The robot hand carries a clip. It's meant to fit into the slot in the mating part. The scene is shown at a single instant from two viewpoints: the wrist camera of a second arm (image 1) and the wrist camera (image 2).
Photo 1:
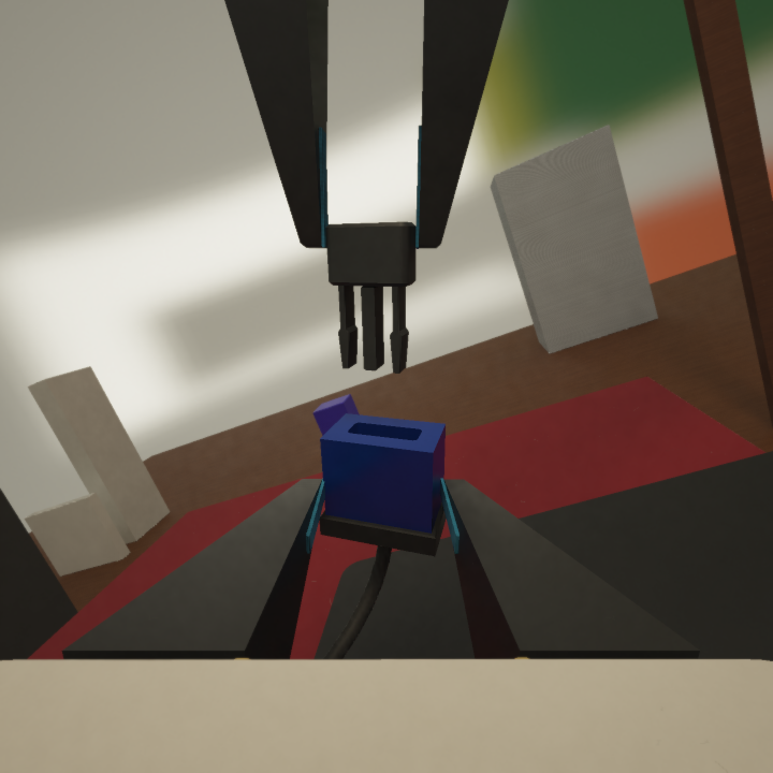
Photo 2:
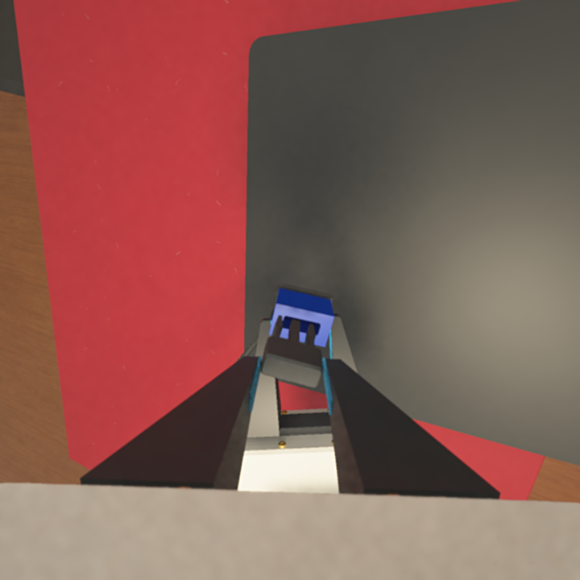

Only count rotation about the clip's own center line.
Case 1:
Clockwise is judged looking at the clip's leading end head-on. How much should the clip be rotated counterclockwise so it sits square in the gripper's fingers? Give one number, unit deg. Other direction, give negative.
-15

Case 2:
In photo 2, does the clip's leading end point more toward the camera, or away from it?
Away

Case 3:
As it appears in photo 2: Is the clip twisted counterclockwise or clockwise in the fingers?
Clockwise
